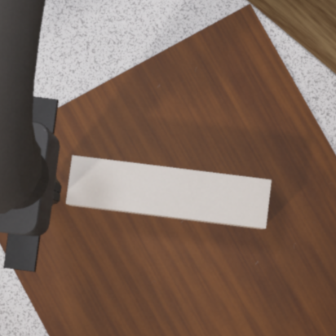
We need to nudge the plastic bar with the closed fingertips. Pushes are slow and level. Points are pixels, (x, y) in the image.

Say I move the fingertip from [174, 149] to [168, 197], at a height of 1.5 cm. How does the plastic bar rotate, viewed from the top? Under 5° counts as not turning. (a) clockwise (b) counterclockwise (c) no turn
c
